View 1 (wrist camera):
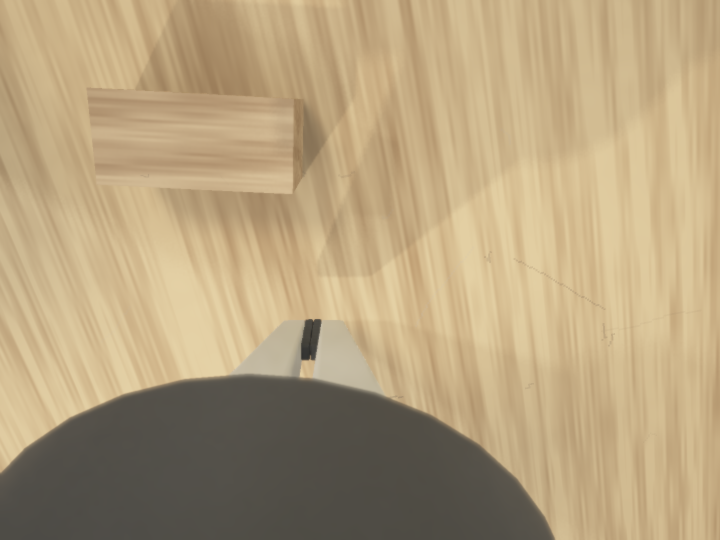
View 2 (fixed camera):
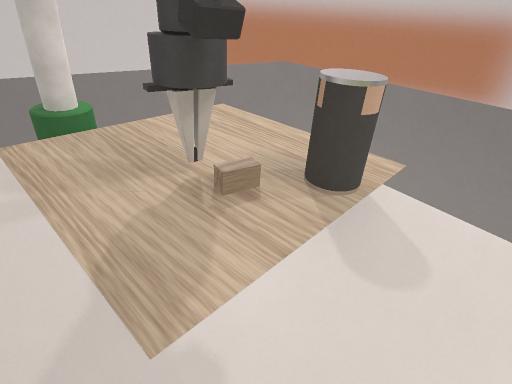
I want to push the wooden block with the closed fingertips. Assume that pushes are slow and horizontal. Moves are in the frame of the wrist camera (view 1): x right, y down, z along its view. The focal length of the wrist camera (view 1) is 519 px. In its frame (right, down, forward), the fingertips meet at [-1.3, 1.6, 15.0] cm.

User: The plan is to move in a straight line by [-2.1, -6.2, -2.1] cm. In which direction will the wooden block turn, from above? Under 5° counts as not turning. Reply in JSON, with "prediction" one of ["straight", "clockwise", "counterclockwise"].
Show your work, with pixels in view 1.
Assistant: The push goes from [313, 325] to [222, 86].
In view 1, it goes mostly up.
The center of mass is at [208, 138].
The push's line passes right of the center of mass.
Pushing up, right of the center of mass, turns it counterclockwise.
Answer: {"prediction": "counterclockwise"}
